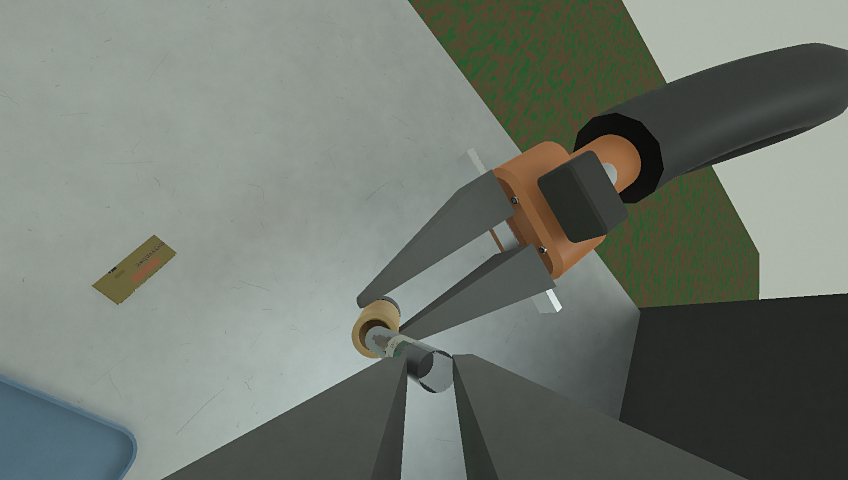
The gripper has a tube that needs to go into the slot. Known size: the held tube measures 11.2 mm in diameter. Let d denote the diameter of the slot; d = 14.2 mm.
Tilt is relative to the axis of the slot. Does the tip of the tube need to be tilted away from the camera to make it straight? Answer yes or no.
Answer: no

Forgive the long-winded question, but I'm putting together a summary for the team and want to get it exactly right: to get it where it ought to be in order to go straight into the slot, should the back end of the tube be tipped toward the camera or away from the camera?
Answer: Away

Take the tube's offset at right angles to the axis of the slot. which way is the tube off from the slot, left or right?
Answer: right

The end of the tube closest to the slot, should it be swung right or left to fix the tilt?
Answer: It should be swung right.

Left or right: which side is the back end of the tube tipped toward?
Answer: Right

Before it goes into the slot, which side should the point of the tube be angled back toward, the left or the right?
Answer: It should be angled back toward the right.
